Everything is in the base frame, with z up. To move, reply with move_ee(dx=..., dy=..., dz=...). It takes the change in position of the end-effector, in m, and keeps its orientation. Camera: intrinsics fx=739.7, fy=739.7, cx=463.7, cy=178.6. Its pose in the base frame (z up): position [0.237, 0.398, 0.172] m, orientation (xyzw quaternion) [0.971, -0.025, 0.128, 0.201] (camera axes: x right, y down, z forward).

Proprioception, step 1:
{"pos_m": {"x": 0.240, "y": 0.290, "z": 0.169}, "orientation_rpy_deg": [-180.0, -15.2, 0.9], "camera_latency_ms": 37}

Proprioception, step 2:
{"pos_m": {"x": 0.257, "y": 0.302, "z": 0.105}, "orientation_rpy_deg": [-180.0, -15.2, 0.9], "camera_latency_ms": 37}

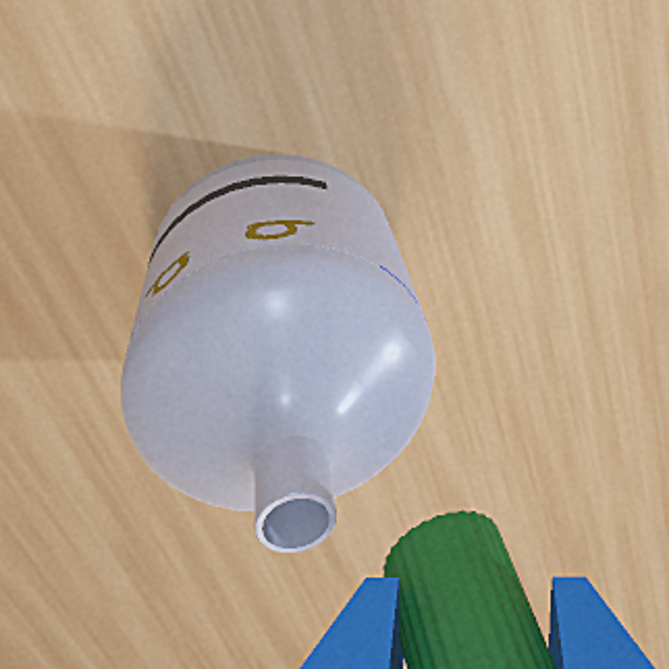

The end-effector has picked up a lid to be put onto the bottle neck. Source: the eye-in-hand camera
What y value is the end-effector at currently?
0.302 m

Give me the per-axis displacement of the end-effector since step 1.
{"x": 0.017, "y": 0.012, "z": -0.064}
